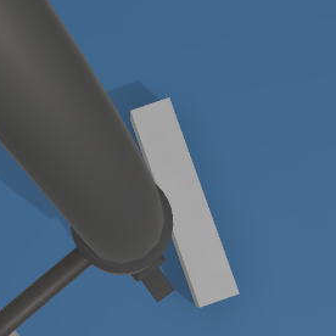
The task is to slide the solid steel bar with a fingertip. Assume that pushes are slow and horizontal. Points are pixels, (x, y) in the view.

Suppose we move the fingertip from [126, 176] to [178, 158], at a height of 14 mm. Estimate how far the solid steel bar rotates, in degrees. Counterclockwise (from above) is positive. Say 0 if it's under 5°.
-21
